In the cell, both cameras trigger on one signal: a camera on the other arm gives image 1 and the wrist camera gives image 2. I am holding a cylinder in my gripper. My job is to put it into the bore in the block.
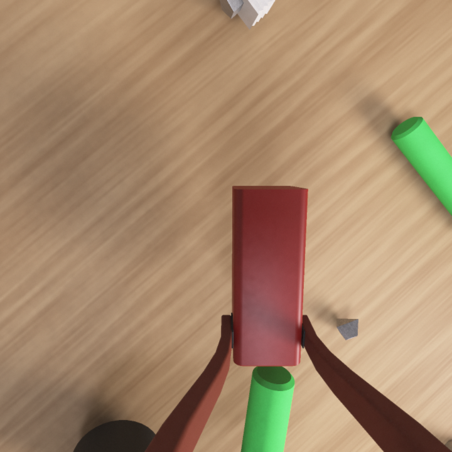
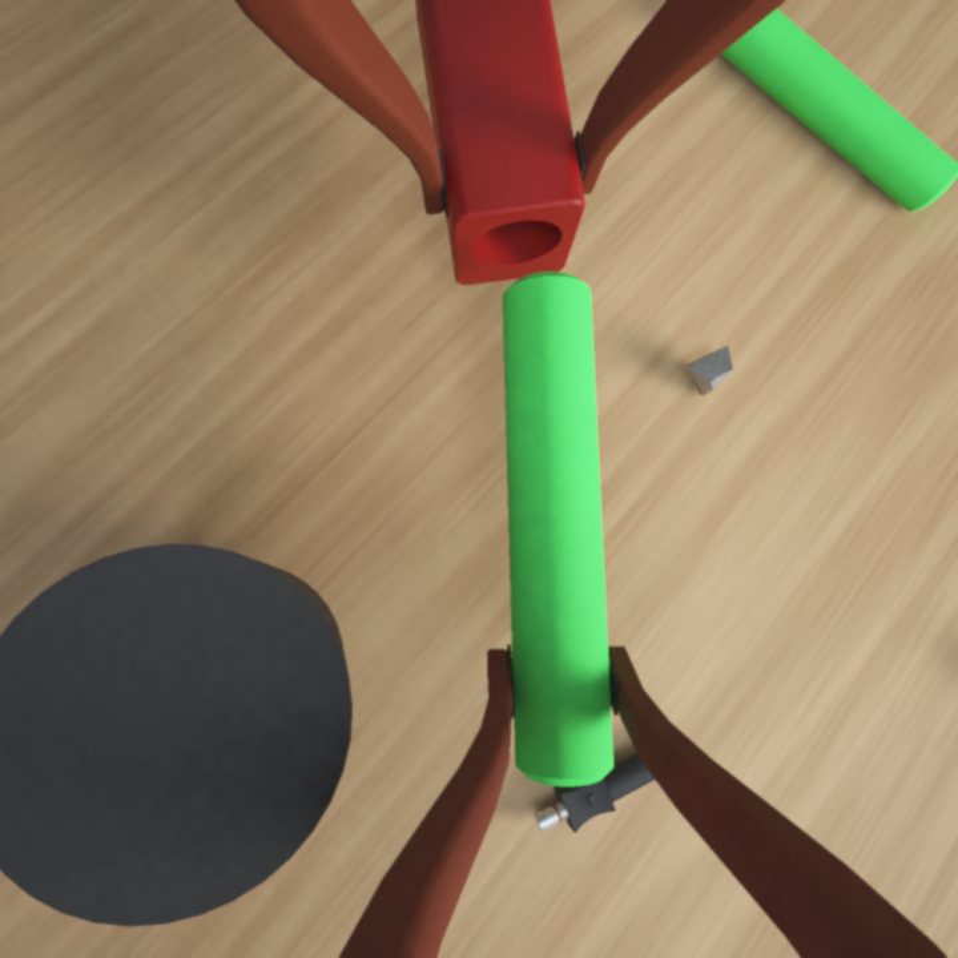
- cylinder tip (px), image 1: [273, 373]
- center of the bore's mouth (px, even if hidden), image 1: [263, 346]
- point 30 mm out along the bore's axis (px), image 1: [262, 399]
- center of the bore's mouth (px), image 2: [516, 244]
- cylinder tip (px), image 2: [545, 288]
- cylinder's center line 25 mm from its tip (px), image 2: [549, 389]
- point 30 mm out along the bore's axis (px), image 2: [535, 362]
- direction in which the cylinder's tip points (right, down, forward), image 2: [-0.02, -0.99, 0.14]
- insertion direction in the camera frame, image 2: [-0.14, -0.98, 0.10]
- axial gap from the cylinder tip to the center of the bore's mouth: 13 mm
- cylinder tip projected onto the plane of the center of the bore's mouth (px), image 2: [537, 236]
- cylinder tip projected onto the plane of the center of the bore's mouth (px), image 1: [274, 349]
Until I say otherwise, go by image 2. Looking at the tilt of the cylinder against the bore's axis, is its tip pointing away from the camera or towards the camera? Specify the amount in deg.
3 degrees away
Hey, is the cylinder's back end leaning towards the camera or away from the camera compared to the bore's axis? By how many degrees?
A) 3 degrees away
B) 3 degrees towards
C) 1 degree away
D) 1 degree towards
B
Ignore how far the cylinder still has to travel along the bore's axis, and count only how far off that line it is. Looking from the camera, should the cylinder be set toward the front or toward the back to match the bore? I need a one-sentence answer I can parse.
It should be set toward the back.
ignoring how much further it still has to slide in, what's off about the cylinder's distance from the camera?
it's too close
